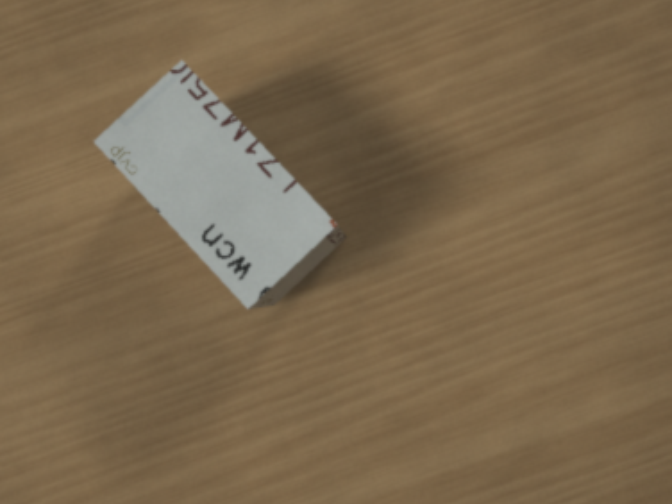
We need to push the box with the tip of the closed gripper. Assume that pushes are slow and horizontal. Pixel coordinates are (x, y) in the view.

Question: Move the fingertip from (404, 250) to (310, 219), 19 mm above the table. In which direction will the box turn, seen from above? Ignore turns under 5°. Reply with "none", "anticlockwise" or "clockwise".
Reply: none
